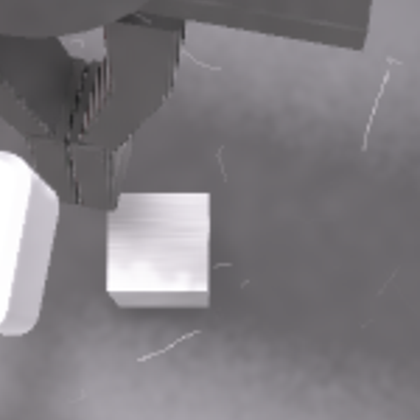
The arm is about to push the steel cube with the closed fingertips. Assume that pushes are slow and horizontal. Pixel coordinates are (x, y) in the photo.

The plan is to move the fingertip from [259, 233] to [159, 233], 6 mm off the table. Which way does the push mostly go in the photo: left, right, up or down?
left

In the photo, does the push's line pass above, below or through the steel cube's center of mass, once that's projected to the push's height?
Above it

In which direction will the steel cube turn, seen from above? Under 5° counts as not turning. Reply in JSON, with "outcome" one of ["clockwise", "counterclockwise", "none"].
{"outcome": "counterclockwise"}
